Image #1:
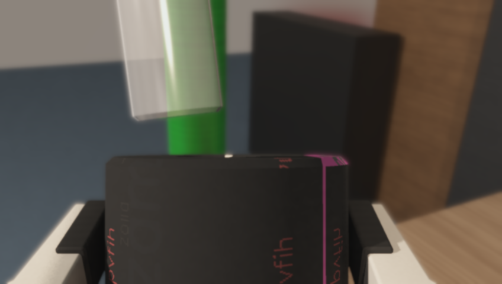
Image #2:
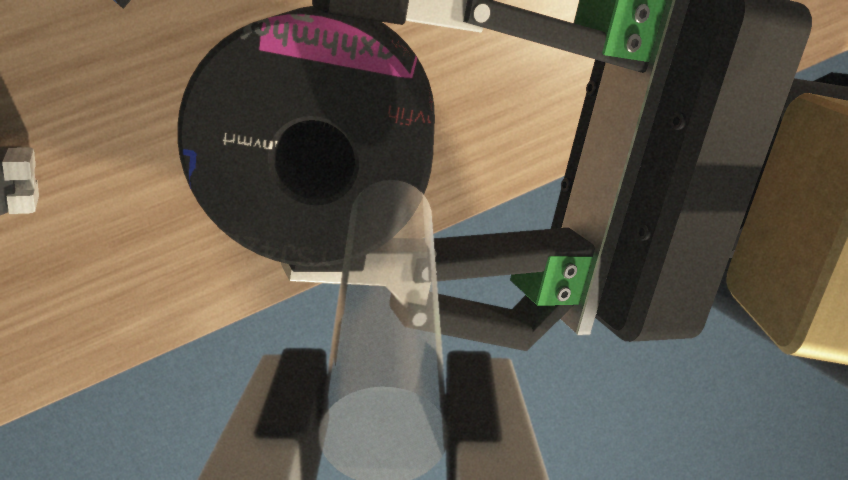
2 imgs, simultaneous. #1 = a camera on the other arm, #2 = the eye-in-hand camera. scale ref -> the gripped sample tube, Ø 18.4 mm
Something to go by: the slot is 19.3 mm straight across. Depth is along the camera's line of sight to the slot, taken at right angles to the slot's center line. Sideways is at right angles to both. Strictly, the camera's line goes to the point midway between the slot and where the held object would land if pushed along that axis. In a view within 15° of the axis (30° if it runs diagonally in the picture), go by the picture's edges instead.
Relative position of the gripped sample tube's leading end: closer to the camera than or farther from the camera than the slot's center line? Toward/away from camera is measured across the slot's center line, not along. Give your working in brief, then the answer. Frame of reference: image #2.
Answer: Image #2: tip at [391, 215], slot at [313, 161]
Image #1: tip at [178, 116], slot at [218, 156]
Let g be the gap along the axis, d the offset away from image #2's camera, and s the offset to the right in image #2
s ≈ 21.2 mm
In image #2 it looks 0.5 mm out along the axis: 0.3 g + 0.93 d - 0.19 s = 0.5
In image #1 it looks 8.2 mm out along the axis: 1.0 g + 0.01 d - 0.02 s = 8.2
Solving: g = 8.6 mm, d = 2.1 mm
So: Farther
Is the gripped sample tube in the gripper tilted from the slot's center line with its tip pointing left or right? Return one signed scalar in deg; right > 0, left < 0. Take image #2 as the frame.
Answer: -5
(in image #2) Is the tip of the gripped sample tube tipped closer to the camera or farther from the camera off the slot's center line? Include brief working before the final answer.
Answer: Tip at [391, 215]
50 mm back along its center line: [386, 346]
If it were straight, that would be at [371, 313]
The difference has a component of 27.1 px farther from the camera
At about 5.39 px/mm, that's 27.1 / 5.39 = 5.0 mm
Its tail end leans asin(5.0 / 50) = 6° that way, so its tip points closer to the camera
So: Closer
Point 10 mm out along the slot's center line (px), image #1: [218, 116]
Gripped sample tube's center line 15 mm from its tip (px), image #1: [169, 43]
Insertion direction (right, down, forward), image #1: [0.00, 1.00, -0.01]
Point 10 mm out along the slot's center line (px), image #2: [306, 173]
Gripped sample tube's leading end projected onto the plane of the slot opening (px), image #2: [393, 203]
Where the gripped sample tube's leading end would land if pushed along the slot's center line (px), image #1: [178, 158]
